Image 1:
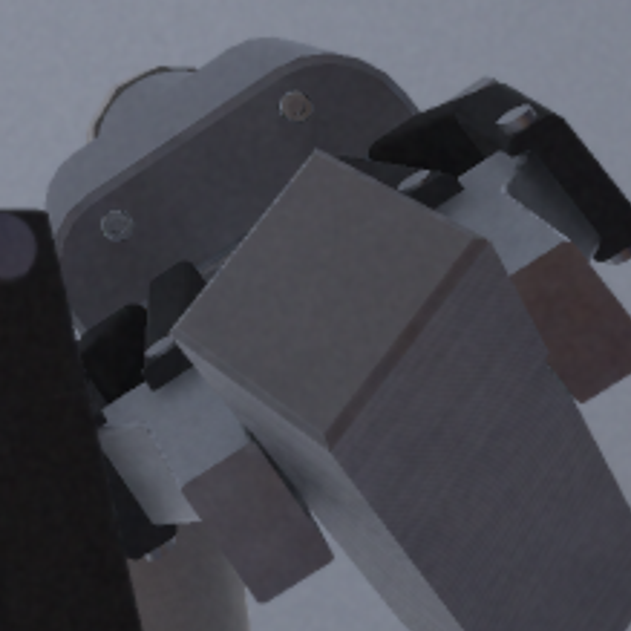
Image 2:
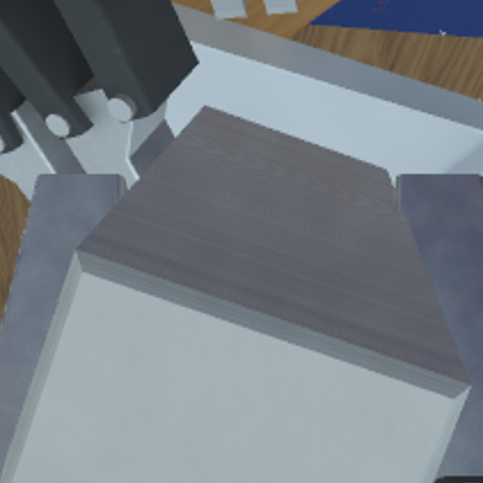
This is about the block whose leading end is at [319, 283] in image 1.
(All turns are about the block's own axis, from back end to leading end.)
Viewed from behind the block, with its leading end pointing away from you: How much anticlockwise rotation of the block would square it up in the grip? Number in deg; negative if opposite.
20

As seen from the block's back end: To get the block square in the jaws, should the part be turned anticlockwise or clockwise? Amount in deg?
anticlockwise, 20°

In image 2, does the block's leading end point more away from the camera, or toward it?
away

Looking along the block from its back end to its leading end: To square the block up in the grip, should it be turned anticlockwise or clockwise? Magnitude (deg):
anticlockwise, 20°
